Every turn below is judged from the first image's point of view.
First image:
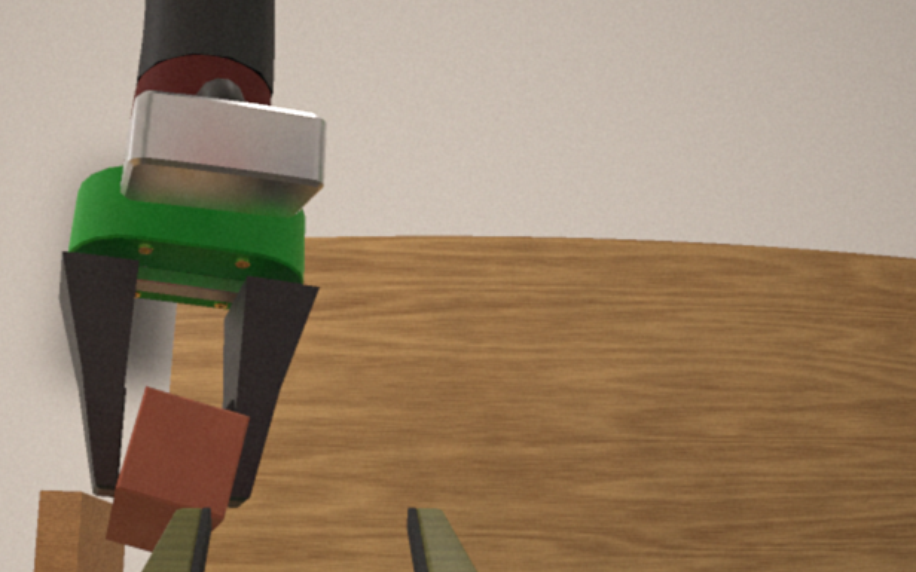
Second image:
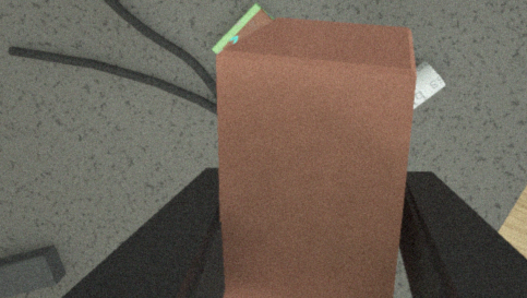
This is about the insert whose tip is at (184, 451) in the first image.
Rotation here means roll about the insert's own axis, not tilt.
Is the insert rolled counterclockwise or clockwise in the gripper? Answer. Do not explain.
Clockwise
